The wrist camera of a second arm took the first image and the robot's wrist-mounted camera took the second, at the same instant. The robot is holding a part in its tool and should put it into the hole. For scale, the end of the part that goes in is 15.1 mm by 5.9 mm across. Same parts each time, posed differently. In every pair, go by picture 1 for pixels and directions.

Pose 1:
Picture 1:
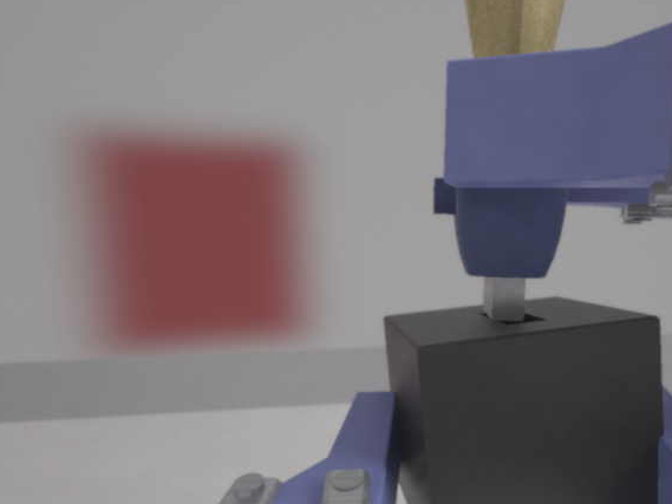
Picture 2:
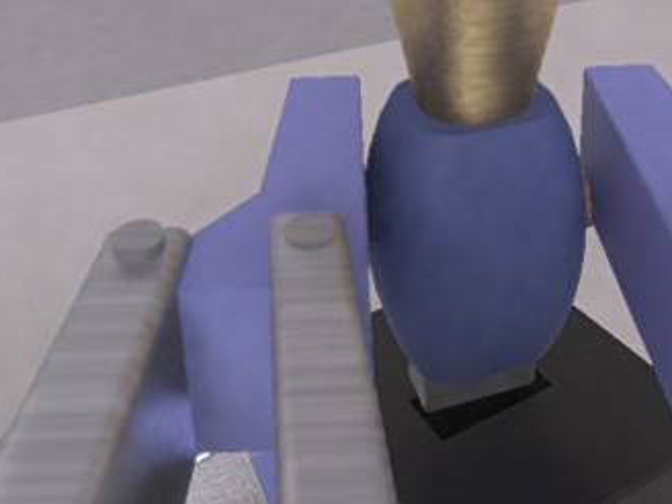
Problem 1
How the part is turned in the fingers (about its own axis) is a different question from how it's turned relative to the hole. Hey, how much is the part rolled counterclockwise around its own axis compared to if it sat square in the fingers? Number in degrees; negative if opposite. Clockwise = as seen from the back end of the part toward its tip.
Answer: 16

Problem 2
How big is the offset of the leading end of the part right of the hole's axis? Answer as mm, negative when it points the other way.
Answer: -1.7

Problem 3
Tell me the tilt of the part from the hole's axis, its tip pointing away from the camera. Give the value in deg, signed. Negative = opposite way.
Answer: -1
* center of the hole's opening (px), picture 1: (510, 316)

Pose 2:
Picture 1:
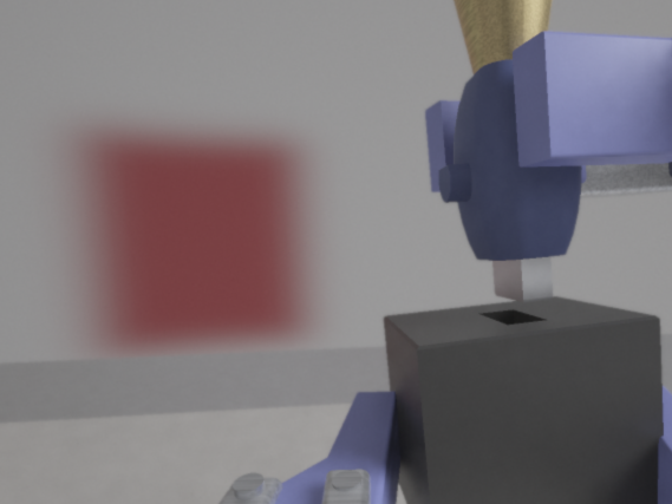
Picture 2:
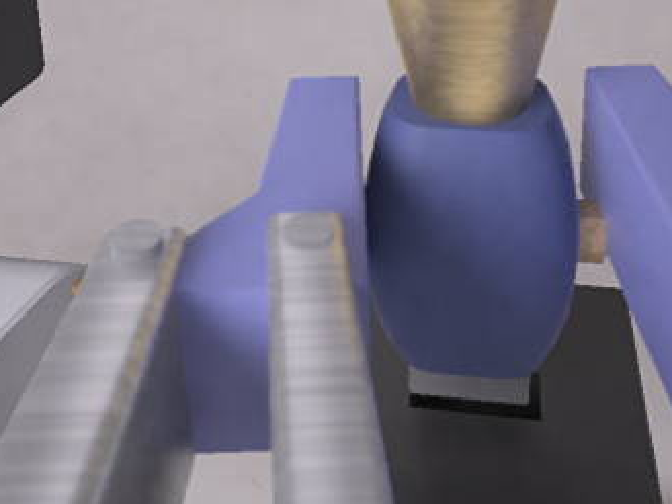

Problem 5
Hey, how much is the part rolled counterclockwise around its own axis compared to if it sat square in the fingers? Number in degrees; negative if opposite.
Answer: -10

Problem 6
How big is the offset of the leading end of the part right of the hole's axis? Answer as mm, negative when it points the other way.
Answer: 2.5

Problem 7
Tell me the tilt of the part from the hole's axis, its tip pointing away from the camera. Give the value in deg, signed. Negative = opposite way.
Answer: 0
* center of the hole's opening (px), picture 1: (510, 316)
